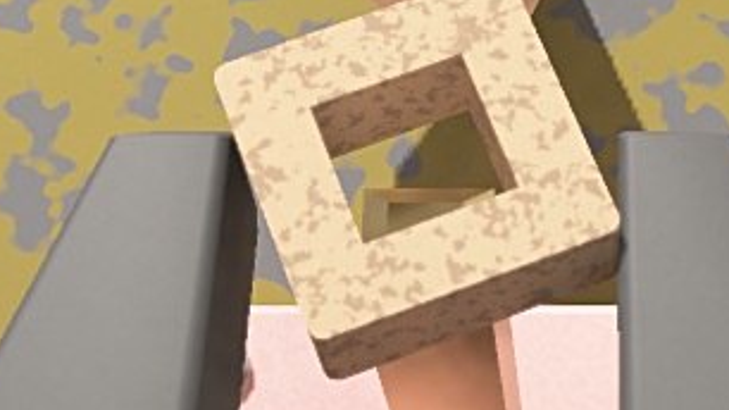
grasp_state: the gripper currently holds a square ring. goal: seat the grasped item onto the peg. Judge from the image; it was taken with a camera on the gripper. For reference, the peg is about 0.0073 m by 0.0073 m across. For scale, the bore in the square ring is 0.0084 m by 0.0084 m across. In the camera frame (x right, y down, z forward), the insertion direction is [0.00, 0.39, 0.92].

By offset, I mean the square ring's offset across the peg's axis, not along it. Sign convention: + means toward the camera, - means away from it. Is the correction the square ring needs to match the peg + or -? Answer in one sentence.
The correction is +.
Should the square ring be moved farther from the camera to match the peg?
No
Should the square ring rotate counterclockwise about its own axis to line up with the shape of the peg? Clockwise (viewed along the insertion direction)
no
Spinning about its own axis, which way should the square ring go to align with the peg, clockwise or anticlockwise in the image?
It should go clockwise.
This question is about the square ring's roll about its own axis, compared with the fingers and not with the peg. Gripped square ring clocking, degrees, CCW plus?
+22°
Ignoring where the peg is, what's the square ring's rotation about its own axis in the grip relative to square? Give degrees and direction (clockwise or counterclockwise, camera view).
22° counterclockwise
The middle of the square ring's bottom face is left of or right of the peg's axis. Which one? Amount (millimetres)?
right, 0.4 mm
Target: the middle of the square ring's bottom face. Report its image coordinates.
[424, 199]
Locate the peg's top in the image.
[424, 236]
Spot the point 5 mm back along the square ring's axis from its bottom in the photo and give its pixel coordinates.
[415, 158]
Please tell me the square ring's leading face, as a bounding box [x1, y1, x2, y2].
[231, 26, 623, 387]
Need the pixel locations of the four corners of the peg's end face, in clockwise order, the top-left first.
[388, 202], [463, 202], [460, 271], [384, 271]
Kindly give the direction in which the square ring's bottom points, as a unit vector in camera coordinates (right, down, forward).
[0.00, 0.39, 0.92]
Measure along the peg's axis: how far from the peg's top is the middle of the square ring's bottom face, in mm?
2.0 mm
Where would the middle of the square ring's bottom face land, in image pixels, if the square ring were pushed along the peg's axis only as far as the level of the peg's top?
[427, 215]
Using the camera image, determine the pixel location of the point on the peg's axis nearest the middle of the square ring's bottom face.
[421, 221]
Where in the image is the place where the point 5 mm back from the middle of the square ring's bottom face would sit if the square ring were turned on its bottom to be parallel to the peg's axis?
[415, 158]
